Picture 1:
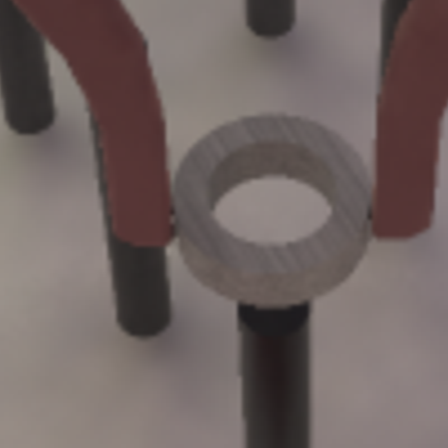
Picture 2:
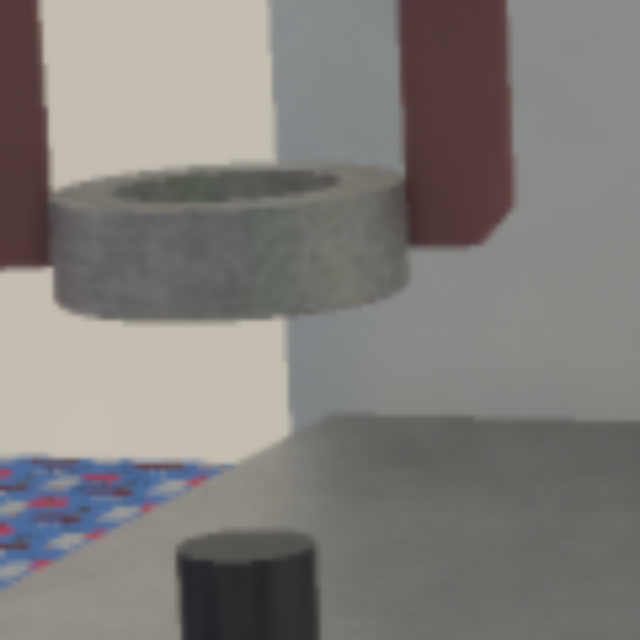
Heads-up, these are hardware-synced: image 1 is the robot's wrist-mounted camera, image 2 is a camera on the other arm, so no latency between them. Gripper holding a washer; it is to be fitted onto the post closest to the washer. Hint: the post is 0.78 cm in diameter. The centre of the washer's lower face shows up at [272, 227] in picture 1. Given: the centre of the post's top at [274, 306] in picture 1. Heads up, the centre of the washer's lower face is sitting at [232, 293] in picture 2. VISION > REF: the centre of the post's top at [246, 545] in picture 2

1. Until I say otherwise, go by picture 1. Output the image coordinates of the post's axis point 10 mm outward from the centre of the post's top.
[273, 251]
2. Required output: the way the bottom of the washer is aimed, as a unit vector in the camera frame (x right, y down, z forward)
[-0.02, 0.58, 0.82]
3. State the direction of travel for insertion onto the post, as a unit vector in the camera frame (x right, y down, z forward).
[-0.02, 0.58, 0.82]
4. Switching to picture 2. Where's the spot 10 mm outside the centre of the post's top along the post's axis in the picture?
[236, 366]
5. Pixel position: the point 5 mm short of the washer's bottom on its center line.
[227, 201]
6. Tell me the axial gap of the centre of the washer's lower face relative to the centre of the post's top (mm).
14.0 mm
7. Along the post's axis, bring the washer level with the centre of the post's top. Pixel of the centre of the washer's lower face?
[246, 545]
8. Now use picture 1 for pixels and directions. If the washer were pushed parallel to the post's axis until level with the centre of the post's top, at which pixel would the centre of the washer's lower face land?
[274, 306]
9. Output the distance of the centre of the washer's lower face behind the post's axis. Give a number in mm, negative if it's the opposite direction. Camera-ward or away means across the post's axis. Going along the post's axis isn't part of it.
0.0
